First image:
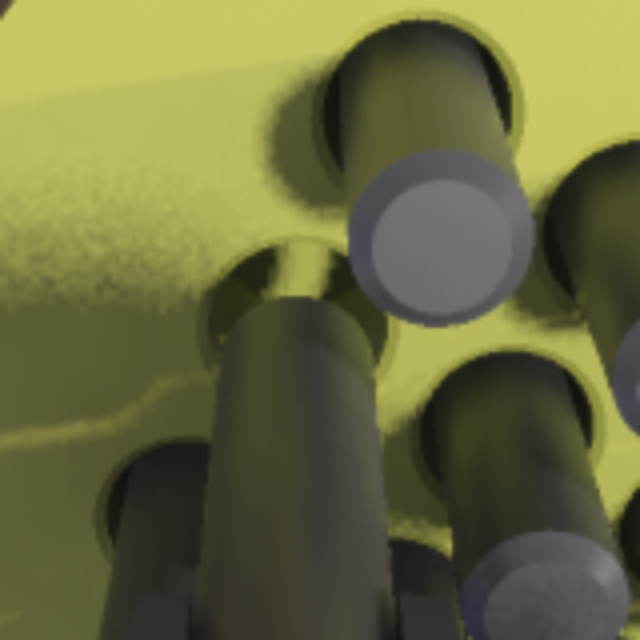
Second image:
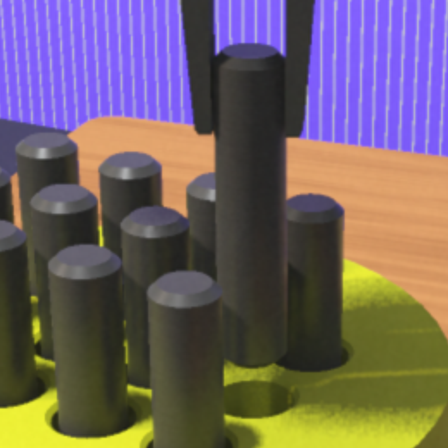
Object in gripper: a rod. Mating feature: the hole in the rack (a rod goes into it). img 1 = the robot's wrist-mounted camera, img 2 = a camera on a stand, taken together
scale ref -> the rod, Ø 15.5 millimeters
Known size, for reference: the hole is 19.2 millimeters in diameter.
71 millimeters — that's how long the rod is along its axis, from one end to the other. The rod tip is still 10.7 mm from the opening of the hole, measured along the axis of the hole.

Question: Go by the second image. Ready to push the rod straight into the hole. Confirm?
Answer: Yes. It's lined up and straight, so push it straight in.

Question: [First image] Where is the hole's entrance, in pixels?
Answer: (298, 332)

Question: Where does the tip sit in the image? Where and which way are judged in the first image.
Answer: (296, 360)

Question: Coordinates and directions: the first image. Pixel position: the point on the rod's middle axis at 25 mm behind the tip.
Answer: (295, 471)

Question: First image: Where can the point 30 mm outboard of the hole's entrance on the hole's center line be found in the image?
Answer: (296, 453)

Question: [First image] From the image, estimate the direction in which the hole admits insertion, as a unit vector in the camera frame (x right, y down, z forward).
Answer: [0.01, -0.48, 0.88]

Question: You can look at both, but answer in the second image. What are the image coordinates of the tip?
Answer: (252, 357)

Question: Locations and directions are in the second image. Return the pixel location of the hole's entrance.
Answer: (252, 395)

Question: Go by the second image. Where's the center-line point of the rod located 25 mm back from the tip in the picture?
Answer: (251, 256)

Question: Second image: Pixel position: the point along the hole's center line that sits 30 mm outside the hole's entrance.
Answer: (252, 277)

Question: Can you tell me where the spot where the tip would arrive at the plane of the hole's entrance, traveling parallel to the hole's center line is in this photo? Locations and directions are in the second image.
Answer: (253, 398)

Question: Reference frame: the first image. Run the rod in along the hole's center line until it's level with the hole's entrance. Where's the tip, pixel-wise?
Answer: (297, 321)

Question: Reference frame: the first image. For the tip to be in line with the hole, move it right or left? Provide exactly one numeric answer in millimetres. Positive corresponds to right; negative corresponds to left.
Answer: 0.1
